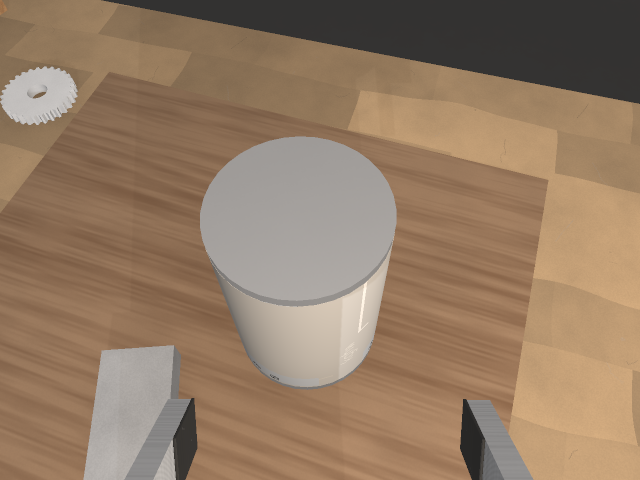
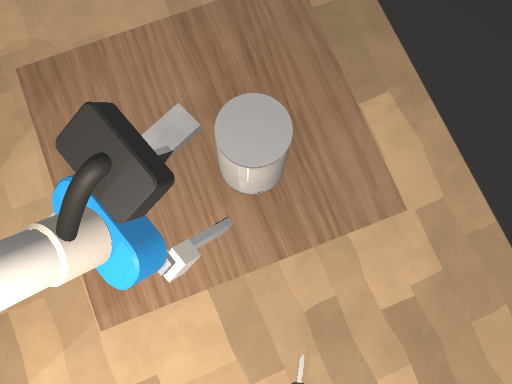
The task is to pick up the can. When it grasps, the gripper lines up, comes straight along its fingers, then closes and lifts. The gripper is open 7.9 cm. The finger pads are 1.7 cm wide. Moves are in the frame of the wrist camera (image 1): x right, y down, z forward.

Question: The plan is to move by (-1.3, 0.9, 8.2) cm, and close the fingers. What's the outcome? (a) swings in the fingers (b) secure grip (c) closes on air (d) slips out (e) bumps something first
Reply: c
